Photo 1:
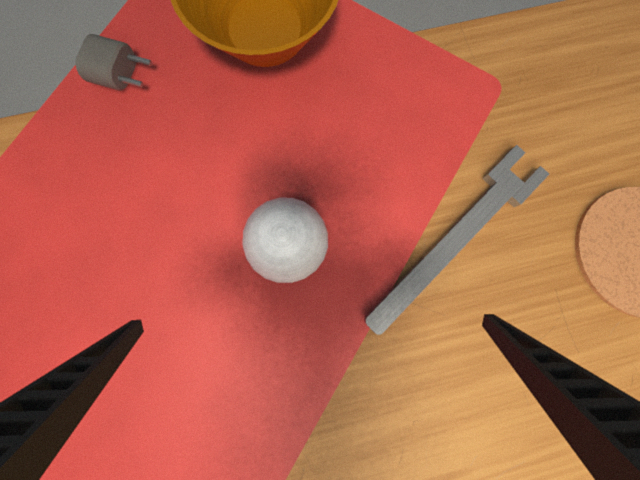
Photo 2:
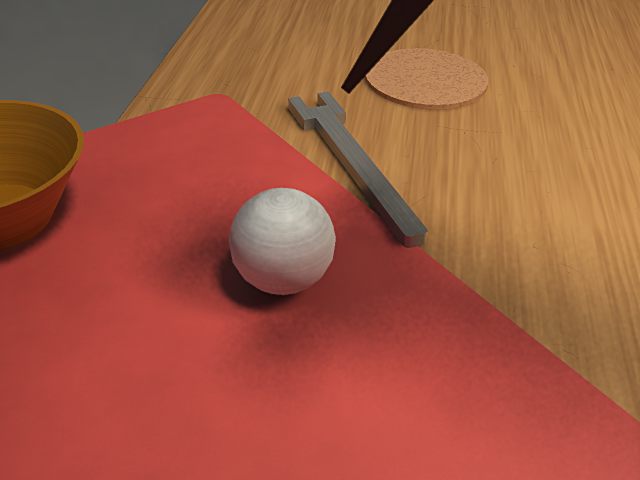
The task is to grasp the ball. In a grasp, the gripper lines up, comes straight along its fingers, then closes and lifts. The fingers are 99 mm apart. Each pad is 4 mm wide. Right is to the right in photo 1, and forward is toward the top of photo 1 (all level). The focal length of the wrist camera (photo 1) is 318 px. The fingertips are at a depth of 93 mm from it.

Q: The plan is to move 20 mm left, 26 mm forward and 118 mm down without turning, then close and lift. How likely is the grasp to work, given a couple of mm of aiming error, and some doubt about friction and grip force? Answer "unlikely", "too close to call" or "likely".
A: too close to call

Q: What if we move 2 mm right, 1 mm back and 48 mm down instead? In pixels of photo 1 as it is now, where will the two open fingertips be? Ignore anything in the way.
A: (206, 315) and (431, 312)

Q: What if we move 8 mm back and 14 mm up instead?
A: (109, 367) and (514, 359)

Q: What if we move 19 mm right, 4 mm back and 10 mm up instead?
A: (195, 347) and (576, 340)

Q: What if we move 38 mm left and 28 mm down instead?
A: (79, 317) and (344, 313)
